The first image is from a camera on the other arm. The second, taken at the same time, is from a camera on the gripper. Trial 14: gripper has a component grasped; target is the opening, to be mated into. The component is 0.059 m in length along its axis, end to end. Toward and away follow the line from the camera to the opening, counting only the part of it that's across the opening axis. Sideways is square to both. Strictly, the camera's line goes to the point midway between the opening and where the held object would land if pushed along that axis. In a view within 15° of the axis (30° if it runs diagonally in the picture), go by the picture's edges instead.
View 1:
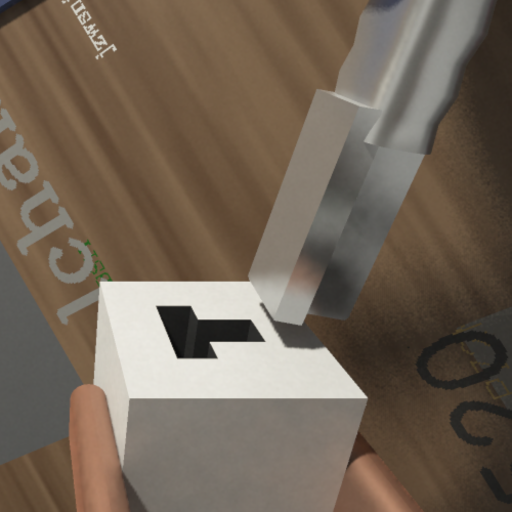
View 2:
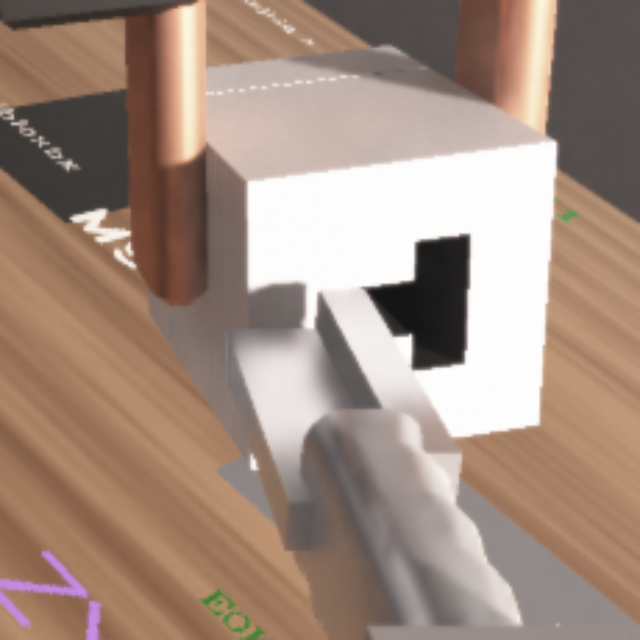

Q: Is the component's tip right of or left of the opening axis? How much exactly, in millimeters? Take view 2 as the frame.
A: 8 mm left

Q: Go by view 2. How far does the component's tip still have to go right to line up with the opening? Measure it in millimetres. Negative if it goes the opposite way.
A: 8

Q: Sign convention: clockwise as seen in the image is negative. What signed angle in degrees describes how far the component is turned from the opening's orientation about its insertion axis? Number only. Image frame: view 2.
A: -4

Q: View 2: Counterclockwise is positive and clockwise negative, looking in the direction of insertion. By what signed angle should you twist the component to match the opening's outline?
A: +4°

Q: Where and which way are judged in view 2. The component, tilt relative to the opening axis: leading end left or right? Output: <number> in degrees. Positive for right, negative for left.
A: 7
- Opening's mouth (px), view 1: (211, 330)
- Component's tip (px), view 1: (299, 306)
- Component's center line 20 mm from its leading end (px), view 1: (371, 135)
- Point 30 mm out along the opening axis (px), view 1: (254, 61)
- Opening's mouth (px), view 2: (400, 309)
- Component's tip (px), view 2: (290, 348)
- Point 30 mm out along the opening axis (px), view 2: (628, 528)
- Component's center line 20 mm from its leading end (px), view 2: (357, 497)
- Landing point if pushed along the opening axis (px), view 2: (275, 329)
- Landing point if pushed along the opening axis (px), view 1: (294, 329)
